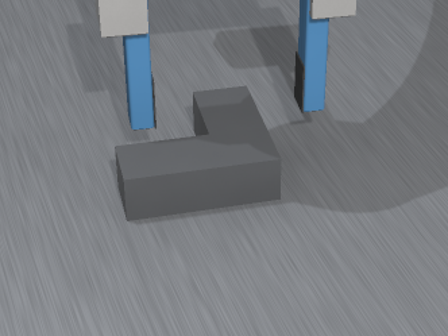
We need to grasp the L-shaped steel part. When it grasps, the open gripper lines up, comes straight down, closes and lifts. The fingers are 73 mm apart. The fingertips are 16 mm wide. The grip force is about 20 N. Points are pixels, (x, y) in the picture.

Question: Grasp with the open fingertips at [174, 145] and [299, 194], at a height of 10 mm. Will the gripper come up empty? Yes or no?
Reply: No
